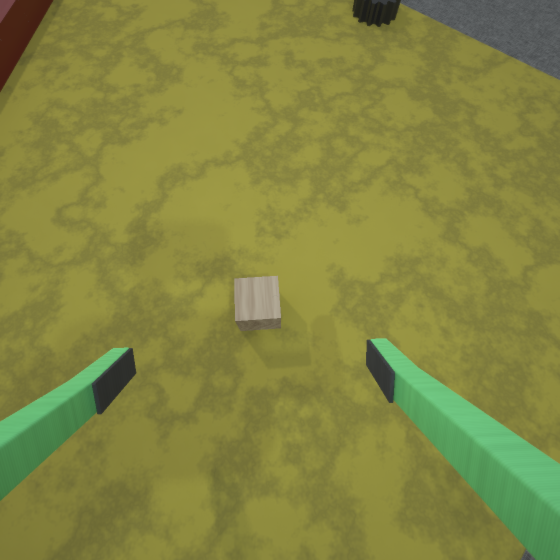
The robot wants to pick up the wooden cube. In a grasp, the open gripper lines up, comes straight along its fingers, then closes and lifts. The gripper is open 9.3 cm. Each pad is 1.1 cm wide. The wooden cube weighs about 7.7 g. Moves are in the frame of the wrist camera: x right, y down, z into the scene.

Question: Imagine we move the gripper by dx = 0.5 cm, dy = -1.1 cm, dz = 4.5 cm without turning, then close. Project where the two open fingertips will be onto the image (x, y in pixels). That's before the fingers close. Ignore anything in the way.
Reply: [184, 318] and [352, 312]

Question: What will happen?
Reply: It's held firmly, and lifts cleanly.

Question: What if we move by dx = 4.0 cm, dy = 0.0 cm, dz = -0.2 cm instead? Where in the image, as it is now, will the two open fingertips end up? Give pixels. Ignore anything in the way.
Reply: [233, 361] and [467, 353]

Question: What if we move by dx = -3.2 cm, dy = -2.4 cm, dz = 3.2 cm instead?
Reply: [102, 296] and [285, 290]
